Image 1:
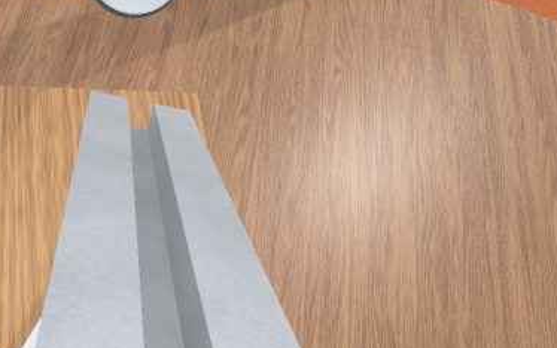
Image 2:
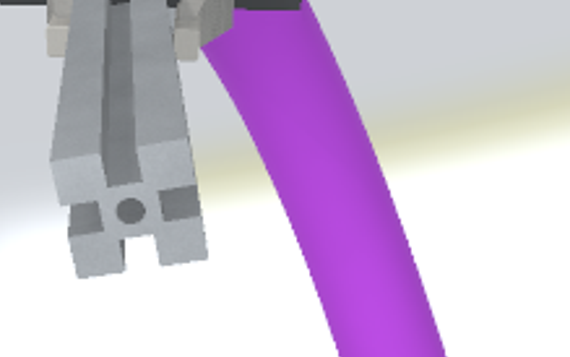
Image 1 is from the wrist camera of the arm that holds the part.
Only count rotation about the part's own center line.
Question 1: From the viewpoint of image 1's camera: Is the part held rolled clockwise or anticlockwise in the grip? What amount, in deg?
Clockwise, 11 degrees
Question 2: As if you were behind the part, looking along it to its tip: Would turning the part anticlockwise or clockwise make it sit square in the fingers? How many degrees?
Anticlockwise, 11 degrees
